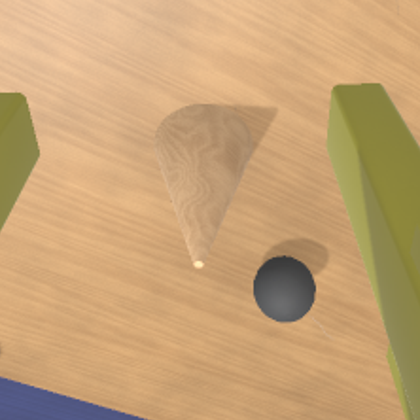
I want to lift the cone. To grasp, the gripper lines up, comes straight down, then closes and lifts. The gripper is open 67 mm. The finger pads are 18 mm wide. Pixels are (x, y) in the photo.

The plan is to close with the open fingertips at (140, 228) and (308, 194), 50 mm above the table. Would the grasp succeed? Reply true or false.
true
